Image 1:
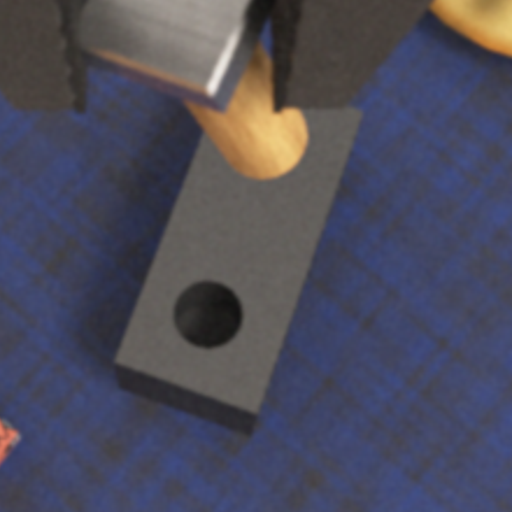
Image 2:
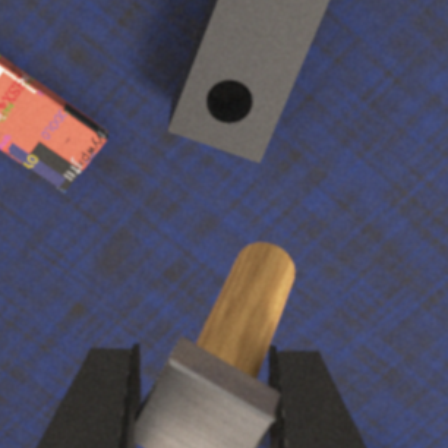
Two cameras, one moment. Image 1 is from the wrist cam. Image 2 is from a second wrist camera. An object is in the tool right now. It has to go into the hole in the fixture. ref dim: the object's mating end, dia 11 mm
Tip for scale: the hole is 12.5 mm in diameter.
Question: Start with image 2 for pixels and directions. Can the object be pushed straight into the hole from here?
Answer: No. Tilt the object's back end 15 degrees right, pivoting on its leading end. Shift the object 5.7 mm left. Then guide it straight in.

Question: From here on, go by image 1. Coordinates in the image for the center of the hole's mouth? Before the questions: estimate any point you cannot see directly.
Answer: (208, 314)

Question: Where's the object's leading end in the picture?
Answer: (264, 137)

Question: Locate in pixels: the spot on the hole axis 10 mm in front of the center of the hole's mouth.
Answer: (209, 300)

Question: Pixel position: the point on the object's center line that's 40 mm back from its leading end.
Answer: (185, 15)

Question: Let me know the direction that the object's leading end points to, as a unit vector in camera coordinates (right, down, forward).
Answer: [0.25, 0.33, 0.91]

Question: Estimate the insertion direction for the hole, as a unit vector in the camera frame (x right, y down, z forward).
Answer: [0.00, 0.36, 0.93]

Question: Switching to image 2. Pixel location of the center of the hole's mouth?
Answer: (229, 101)

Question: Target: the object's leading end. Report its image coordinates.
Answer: (265, 268)

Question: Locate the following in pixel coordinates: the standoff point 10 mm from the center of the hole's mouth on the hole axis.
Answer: (229, 115)

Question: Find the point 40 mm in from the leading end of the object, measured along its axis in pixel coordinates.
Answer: (207, 404)

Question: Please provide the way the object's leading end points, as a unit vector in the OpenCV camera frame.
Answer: [0.29, -0.37, 0.88]

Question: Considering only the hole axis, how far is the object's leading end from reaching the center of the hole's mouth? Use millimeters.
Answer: 88.9 mm

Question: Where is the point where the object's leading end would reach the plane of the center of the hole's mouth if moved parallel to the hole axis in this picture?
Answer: (250, 100)

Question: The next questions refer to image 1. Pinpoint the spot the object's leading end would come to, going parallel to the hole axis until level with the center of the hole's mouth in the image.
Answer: (239, 311)
